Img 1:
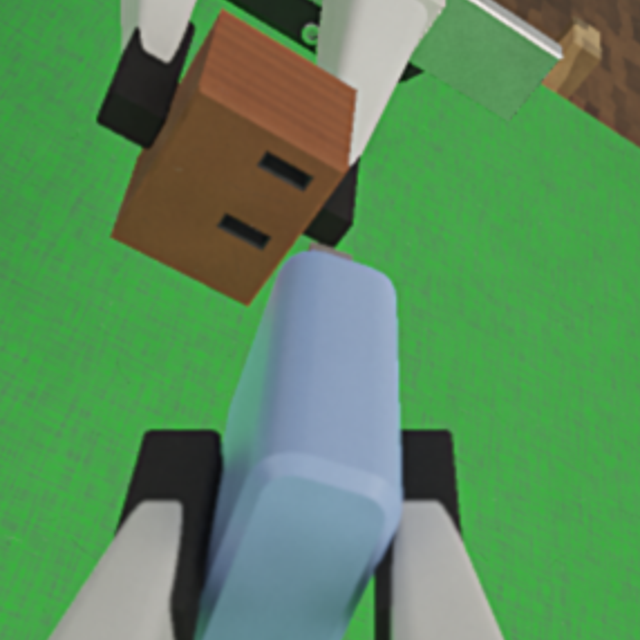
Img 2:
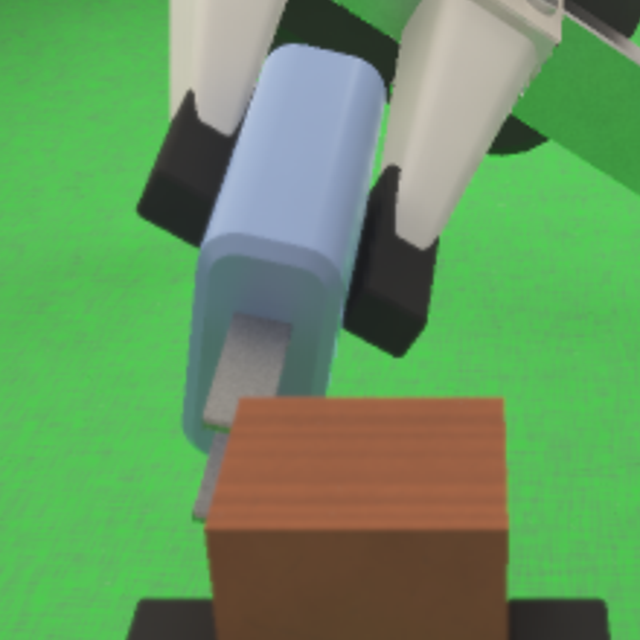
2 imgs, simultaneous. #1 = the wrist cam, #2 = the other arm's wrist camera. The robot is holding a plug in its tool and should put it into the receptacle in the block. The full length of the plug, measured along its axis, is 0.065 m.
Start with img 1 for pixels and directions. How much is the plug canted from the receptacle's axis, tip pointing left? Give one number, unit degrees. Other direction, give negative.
0
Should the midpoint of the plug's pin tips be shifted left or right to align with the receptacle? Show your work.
Tip at (316, 288), receptacle at (264, 202)
Gap along the axis ≈ 9.2 mm
Pushed straight in, it lands at (321, 250)
Its miss has a component of 63.6 px right
Scale that way ≈ 6.71 px/mm
Offset = 63.6 / 6.71 = 9.5 mm
Answer: Left
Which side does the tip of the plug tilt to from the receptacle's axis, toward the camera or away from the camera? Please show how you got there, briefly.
If it were straight, the plug would be seen about 39° from end-on
It's seen about 28° from end-on
Its tail end leans 39 - 28 = 11° toward the camera, so its tip points away from the camera
Answer: Away
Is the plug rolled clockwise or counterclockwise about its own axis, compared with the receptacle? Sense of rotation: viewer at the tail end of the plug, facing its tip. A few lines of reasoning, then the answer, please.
Across its tip, its midline runs from (295, 281) to (336, 295)
Matched to the receptacle, that would run from (297, 278) to (334, 298)
So it's rolled about 12° counterclockwise
Answer: Counterclockwise
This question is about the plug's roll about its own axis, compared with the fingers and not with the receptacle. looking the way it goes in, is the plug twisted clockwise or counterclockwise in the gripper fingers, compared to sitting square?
clockwise
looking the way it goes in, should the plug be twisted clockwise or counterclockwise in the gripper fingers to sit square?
counterclockwise
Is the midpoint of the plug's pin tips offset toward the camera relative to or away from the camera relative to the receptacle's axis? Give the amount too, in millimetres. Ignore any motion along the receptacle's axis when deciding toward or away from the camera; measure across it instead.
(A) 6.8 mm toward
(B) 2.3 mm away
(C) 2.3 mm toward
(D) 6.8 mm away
D
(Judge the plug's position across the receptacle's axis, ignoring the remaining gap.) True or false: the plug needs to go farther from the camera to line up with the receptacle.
False
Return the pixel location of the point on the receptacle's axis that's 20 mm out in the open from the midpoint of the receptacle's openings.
(247, 287)
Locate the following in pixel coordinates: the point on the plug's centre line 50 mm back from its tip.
(296, 498)
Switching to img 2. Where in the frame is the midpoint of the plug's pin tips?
(227, 479)
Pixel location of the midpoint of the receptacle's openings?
(330, 502)
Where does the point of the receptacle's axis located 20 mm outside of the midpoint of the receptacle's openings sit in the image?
(345, 405)
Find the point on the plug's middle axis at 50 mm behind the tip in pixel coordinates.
(297, 217)
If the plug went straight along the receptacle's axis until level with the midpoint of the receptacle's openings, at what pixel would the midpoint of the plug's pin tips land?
(214, 527)
